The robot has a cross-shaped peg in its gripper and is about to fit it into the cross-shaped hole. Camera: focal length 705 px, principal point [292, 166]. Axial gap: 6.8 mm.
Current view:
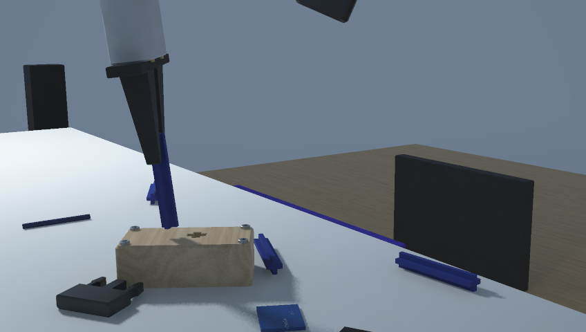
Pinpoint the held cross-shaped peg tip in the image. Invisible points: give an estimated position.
[170, 226]

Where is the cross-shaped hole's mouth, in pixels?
[196, 234]

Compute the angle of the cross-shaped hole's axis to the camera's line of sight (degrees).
74°

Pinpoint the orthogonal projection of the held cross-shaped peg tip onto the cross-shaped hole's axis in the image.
[196, 224]

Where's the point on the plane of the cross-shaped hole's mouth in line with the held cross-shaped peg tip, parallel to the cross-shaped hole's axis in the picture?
[170, 236]

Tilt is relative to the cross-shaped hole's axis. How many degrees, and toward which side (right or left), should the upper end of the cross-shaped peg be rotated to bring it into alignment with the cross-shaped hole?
6° to the right

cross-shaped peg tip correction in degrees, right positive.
-6

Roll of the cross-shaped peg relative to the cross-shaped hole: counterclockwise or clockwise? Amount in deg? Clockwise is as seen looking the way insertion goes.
Hard to tell from this view: probably between 35° clockwise and 7° clockwise. I'd look again from closer, or from another side.

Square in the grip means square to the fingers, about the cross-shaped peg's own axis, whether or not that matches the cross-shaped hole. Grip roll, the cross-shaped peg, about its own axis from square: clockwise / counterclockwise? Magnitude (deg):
Unclear from this view: somewhere between 37° clockwise and 8° clockwise. I'd look again from closer, or from another side.

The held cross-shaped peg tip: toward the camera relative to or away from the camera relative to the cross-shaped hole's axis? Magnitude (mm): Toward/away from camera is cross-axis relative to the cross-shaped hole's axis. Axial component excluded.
Can't tell exactly from this view: probably between 5 mm toward and 5 mm away. A closer look or another angle would help.

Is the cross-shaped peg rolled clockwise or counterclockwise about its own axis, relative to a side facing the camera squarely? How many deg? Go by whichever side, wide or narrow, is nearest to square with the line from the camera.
Unclear from this view: probably between 32° clockwise and 3° clockwise. A closer look or another angle would help.

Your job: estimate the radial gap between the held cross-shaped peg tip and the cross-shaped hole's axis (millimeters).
17 mm
